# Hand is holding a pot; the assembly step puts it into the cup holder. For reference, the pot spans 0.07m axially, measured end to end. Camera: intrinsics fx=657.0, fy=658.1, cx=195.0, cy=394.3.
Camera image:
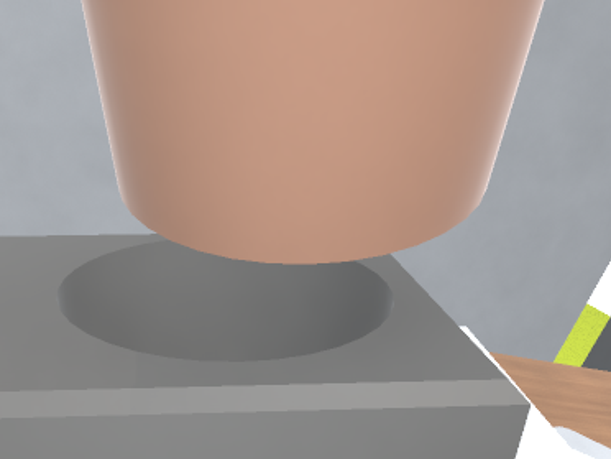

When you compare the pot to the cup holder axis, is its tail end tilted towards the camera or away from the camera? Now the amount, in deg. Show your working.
If it were straight, the pot would be seen about 79° from end-on
It's seen about 65° from end-on
Its tail end leans 79 - 65 = 14° towards the camera, so its tip points away from the camera
Final answer: 14° towards
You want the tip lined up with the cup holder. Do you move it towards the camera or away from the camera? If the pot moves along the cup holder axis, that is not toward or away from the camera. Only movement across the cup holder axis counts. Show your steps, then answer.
Tip at [296, 165], cup holder at [223, 285]
Gap along the axis ≈ 15.2 mm
Pushed straight in, it lands at [287, 295]
Its miss has a component of 7.2 px towards the camera
Scale that way ≈ 2.95 px/mm
Offset = 7.2 / 2.95 = 2.4 mm
Final answer: Away
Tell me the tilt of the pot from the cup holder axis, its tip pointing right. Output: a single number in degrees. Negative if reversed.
2
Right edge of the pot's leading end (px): [482, 161]
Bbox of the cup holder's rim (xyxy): [56, 237, 392, 361]
